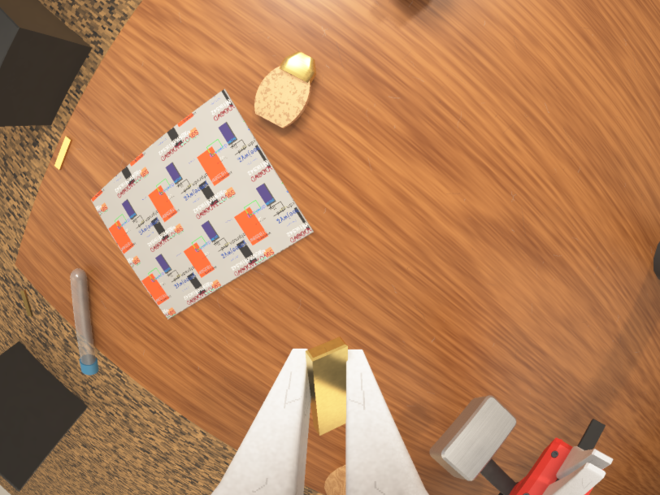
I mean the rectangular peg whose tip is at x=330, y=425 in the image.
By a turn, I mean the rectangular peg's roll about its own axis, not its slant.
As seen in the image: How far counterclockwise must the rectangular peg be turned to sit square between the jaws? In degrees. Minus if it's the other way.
-31

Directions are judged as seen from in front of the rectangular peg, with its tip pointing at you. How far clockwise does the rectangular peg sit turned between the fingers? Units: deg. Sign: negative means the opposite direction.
31

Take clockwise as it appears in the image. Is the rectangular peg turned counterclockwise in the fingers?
yes

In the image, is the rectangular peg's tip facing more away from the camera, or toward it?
away

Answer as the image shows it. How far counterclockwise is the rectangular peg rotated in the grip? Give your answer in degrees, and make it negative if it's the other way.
31
